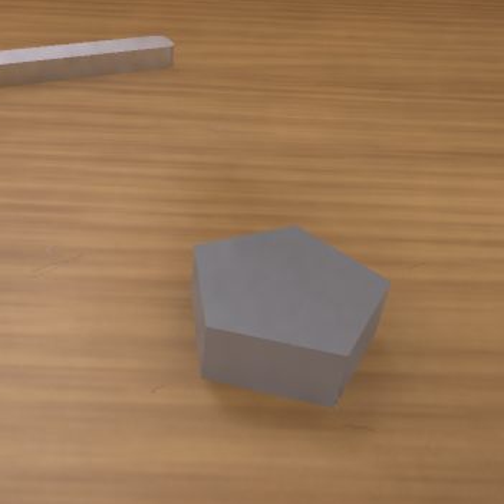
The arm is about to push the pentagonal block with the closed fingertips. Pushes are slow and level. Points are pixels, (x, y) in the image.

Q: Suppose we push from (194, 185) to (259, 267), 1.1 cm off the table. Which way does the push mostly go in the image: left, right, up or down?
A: down

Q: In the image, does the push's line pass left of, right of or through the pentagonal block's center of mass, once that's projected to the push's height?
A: Through it

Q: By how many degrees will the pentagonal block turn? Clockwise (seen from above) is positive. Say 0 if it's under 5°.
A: 0
